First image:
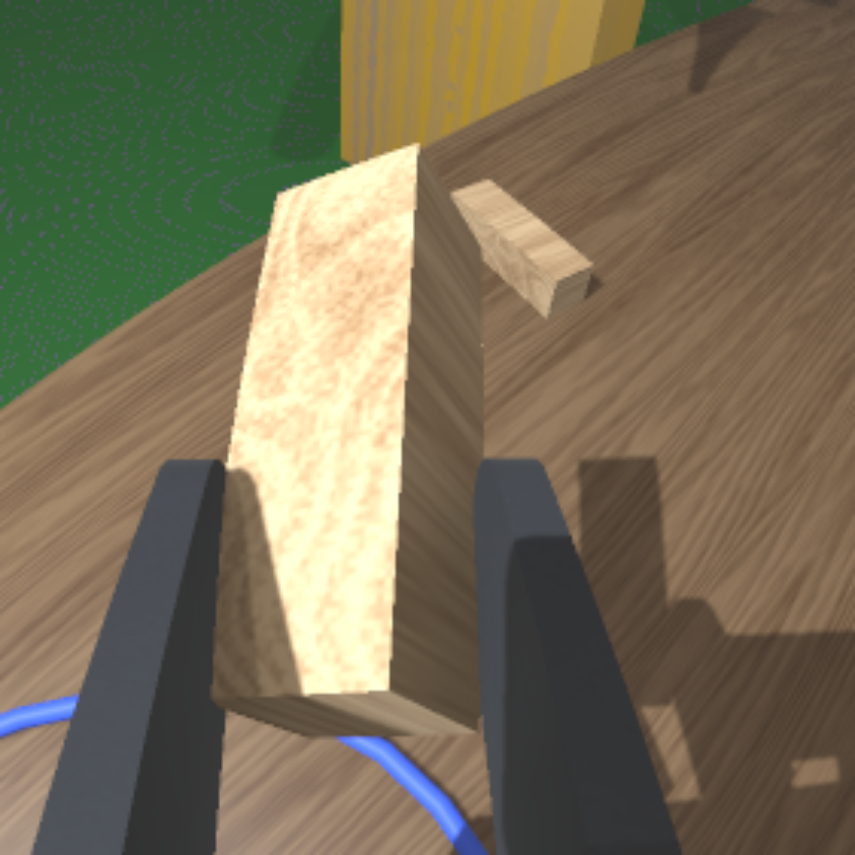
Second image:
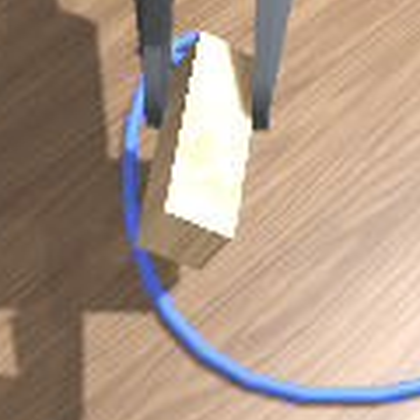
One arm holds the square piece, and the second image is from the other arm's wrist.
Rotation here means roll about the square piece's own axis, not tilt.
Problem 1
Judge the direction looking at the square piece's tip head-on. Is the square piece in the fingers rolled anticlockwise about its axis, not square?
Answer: no
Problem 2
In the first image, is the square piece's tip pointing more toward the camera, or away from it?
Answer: away
